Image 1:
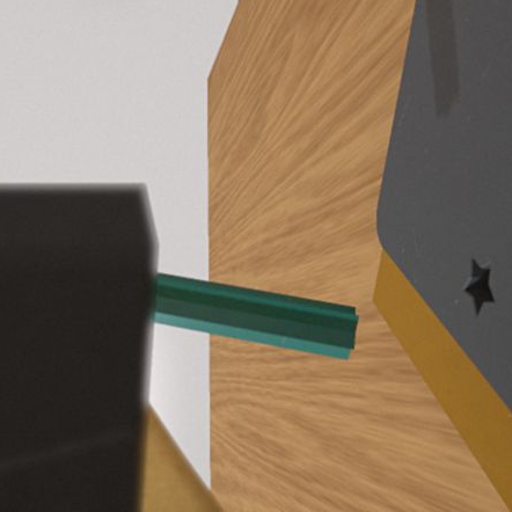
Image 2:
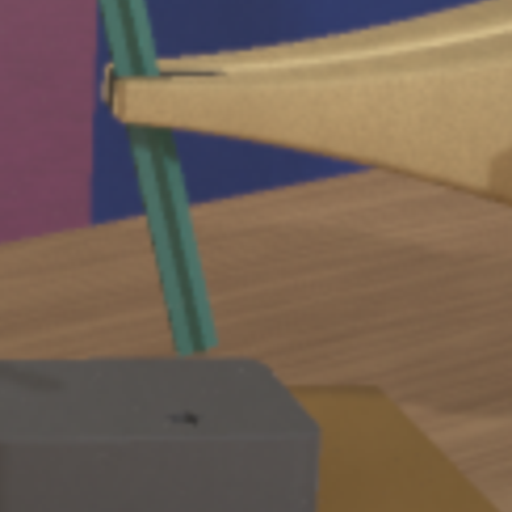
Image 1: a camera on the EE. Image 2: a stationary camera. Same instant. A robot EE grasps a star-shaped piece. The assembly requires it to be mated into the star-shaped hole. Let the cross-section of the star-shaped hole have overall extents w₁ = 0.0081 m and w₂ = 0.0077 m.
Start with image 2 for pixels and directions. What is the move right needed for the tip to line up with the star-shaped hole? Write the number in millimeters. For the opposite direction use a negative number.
-1.3
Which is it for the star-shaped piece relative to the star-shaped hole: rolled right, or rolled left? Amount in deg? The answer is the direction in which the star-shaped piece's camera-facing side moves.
3 deg left
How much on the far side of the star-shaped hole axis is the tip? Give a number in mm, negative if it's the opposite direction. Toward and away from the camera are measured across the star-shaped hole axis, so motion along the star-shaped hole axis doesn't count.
-8.2
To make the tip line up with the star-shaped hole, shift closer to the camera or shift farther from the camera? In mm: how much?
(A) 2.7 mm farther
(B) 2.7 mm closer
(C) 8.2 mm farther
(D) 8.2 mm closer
C
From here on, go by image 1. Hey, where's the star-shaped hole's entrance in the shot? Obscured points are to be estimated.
[478, 285]
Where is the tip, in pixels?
[353, 333]
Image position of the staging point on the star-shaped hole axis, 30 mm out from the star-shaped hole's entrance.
[253, 281]
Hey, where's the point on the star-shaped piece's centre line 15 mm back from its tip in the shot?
[244, 313]
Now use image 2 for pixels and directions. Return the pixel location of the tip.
[195, 349]
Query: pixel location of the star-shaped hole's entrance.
[185, 417]
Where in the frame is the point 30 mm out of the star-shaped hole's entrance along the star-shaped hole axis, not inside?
[192, 256]
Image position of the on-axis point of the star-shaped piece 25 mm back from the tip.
[166, 214]
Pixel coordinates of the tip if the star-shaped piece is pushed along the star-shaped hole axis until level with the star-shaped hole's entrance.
[192, 432]
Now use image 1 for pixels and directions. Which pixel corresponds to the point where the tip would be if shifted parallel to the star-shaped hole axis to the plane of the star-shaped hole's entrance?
[463, 335]
